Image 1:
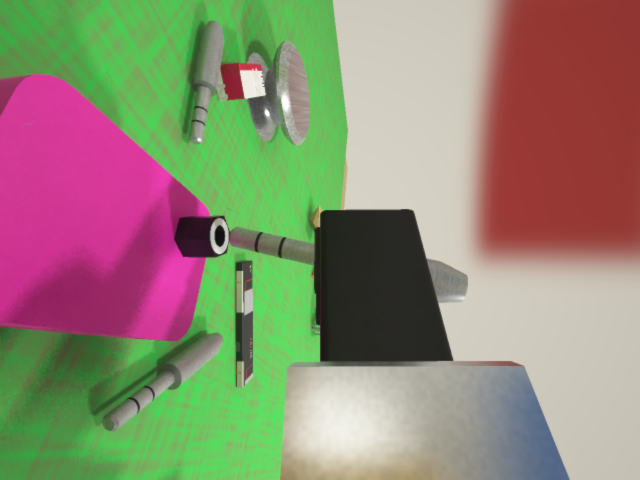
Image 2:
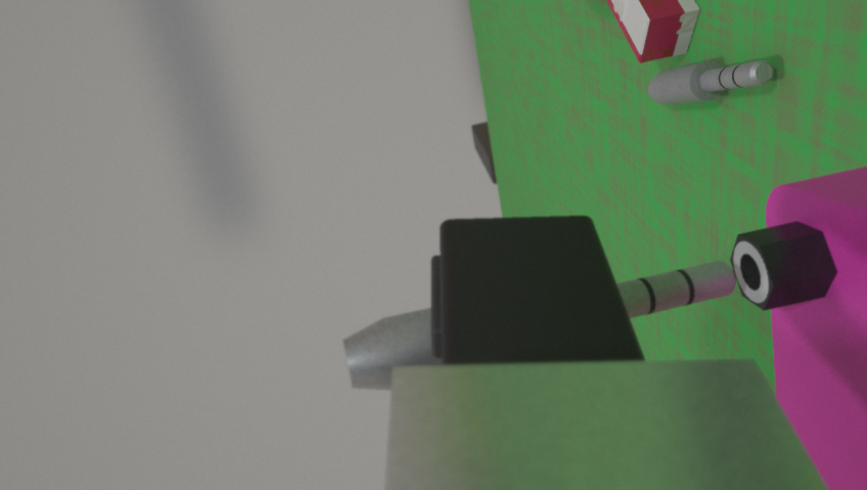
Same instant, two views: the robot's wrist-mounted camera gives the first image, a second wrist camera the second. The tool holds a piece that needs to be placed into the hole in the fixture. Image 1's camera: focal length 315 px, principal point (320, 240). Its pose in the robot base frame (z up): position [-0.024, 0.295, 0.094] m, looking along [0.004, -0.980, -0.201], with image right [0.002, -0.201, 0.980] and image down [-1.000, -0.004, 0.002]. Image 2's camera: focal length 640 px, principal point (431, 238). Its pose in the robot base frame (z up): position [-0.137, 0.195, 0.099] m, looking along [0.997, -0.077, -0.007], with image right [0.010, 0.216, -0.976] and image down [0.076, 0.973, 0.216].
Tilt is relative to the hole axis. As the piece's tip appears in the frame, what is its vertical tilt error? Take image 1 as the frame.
Tip tilted up
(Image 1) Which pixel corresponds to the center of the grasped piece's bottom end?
(232, 236)
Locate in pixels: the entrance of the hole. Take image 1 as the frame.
(219, 236)
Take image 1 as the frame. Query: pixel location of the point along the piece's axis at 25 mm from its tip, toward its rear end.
(309, 253)
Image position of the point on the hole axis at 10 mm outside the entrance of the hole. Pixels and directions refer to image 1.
(249, 236)
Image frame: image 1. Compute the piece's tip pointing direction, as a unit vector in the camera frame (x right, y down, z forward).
[-0.96, -0.21, 0.19]
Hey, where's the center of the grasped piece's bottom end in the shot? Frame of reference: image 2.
(727, 277)
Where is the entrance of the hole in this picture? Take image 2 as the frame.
(750, 272)
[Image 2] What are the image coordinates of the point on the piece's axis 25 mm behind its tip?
(600, 306)
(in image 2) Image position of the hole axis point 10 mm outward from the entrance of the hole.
(695, 284)
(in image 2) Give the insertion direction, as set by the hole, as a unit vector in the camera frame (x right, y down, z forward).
[0.98, -0.22, 0.01]
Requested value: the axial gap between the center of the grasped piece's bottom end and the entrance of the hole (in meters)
0.0042
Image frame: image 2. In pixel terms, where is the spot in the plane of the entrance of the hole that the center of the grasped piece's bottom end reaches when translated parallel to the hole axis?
(750, 272)
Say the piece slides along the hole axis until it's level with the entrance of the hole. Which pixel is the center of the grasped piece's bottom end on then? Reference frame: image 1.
(219, 236)
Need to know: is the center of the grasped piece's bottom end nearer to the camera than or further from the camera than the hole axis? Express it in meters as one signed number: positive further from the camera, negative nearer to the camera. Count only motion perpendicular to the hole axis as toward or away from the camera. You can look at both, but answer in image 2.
0.0000
